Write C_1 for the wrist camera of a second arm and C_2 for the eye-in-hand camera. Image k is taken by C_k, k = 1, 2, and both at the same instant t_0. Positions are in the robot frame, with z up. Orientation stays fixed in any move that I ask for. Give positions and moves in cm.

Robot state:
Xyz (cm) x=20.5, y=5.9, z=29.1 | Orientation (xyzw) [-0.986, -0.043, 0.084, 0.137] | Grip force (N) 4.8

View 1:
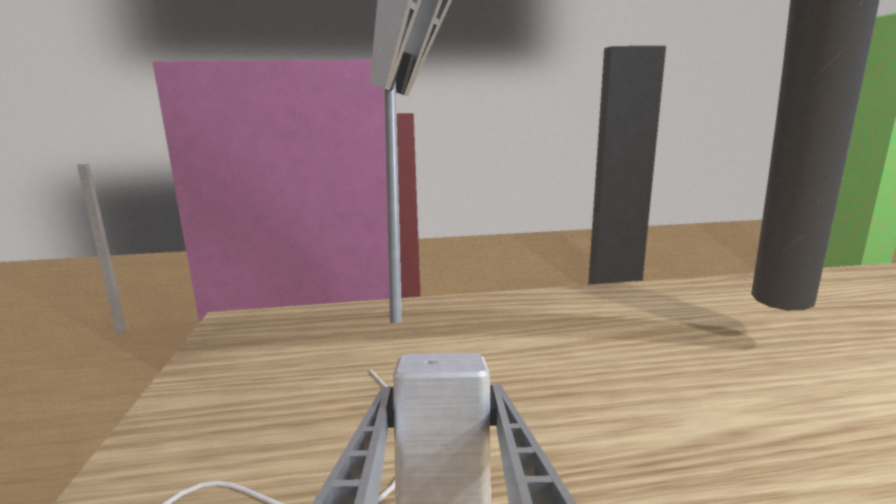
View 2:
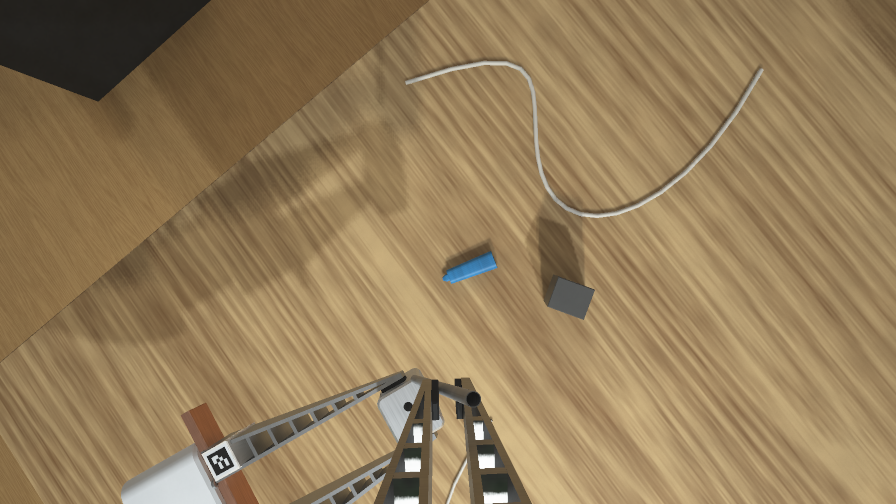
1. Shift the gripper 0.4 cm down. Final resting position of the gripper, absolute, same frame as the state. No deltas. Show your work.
Now at x=20.5, y=5.9, z=29.1
Move by x=0.0, y=0.0, z=-0.4
x: 20.5 + 0.0 = 20.5
y: 5.9 + 0.0 = 5.9
z: 29.1 - 0.4 = 28.7
=> x=20.5, y=5.9, z=28.7
